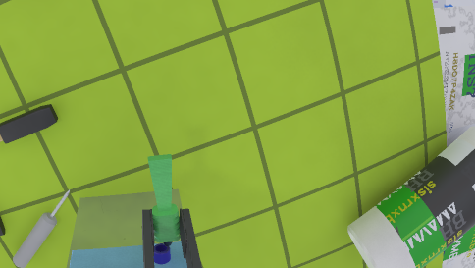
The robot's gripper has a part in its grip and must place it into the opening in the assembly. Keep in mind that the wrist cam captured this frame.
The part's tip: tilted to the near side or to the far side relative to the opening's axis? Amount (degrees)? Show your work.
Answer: If it were straight, the part would be seen about 52° from end-on
It's seen about 52° from end-on
Its back end leans 52 - 52 = 0°
Answer: 0°
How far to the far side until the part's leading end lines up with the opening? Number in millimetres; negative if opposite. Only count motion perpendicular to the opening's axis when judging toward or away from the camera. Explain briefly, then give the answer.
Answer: Tip at (168, 244), opening at (161, 248)
Gap along the axis ≈ 2.0 mm
Pushed straight in, it lands at (168, 248)
Its miss has a component of 0.1 px to the near side
Scale that way ≈ 1.31 px/mm
Offset = 0.1 / 1.31 = 0.1 mm
Answer: +0.1
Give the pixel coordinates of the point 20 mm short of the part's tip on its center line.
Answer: (164, 208)
